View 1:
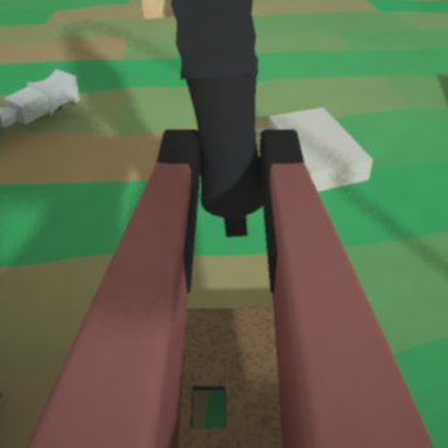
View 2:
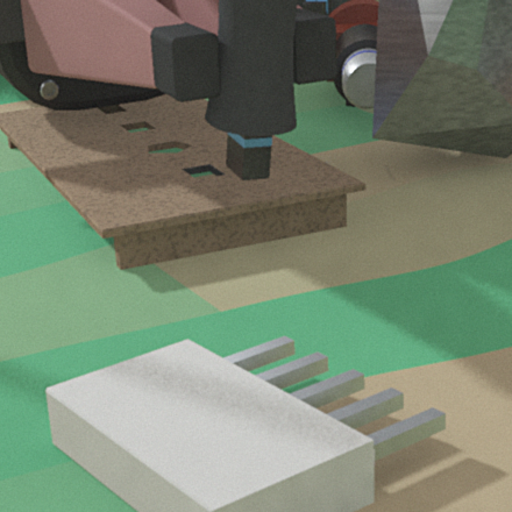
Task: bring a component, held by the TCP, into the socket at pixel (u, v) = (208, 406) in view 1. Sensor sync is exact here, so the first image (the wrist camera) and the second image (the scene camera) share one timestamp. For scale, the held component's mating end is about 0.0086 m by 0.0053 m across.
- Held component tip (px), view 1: [236, 226]
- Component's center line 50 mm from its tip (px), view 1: [217, 30]
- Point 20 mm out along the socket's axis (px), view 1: [204, 360]
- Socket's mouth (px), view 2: [203, 171]
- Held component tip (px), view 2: [247, 172]
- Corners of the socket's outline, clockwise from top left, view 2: [182, 168], [209, 164], [225, 174], [197, 179]
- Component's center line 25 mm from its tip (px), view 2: [255, 35]
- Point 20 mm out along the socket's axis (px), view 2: [197, 82]
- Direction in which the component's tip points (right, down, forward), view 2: [-0.03, 0.90, 0.44]
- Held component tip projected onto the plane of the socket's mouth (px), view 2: [250, 233]
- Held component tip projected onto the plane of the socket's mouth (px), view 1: [236, 258]
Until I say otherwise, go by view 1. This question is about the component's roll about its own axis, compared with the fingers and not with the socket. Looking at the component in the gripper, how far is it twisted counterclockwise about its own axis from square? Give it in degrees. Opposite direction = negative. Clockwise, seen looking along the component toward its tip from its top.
0
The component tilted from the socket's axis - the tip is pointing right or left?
Right
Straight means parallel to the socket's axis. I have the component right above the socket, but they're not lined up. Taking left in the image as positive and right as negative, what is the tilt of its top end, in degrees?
5°
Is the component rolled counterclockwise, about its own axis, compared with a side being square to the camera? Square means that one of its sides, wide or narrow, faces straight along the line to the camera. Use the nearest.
No
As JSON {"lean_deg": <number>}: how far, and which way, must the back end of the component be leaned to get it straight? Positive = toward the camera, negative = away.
{"lean_deg": 5}
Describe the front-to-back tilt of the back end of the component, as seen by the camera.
Leaning away from the camera
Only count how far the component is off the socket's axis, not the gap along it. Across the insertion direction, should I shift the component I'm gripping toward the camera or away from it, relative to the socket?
I should shift it toward the camera.
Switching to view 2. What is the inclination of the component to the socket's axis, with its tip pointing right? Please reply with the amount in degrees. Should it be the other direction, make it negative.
-6
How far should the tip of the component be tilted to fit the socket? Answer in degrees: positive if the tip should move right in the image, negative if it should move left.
+6°
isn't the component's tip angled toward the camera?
no
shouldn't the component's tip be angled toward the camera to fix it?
yes
